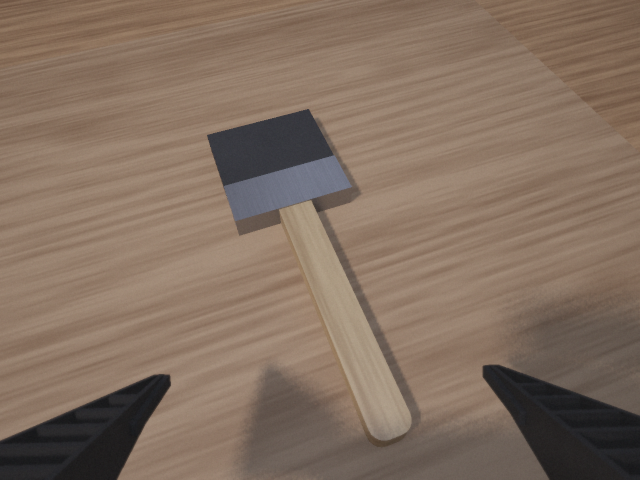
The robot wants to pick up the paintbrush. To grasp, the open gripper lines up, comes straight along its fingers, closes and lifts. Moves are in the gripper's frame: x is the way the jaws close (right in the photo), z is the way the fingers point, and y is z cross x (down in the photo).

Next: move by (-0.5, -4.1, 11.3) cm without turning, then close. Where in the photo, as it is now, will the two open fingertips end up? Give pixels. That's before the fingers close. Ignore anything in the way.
(221, 213) and (404, 208)

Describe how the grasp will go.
It's held firmly, and lifts cleanly.
